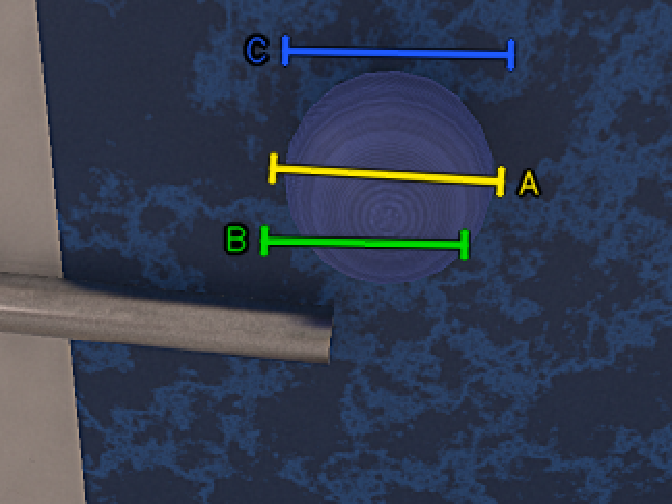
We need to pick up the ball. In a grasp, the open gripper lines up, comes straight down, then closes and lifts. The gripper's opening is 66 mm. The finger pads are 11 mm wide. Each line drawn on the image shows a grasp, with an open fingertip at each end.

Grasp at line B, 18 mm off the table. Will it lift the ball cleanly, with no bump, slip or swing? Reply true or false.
false
